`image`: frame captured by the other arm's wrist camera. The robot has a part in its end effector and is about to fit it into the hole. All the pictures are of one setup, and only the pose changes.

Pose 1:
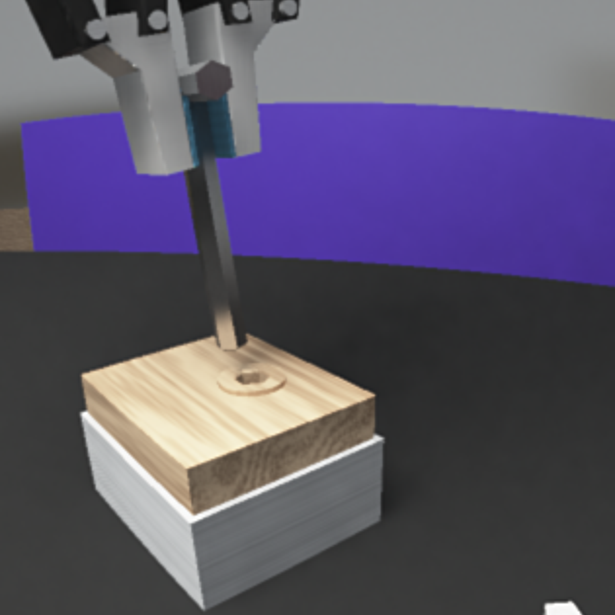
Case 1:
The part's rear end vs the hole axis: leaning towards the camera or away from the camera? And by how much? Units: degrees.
towards, 2 degrees
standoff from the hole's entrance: 7.3 mm

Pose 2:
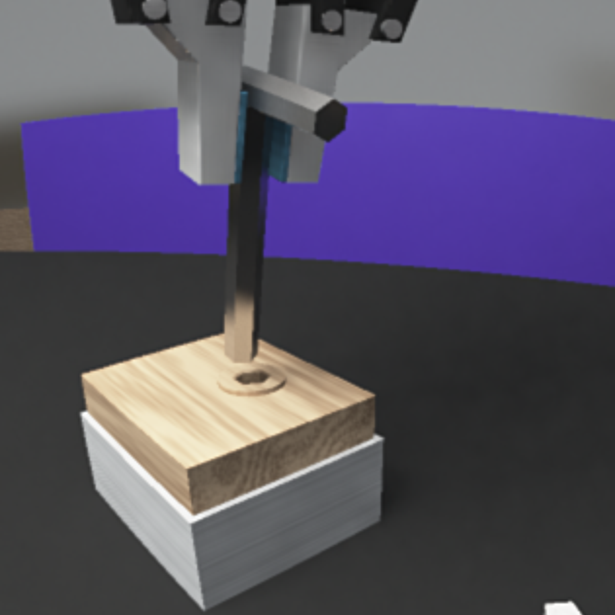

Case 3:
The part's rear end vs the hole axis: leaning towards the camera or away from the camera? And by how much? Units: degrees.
towards, 15 degrees
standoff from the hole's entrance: 7.3 mm
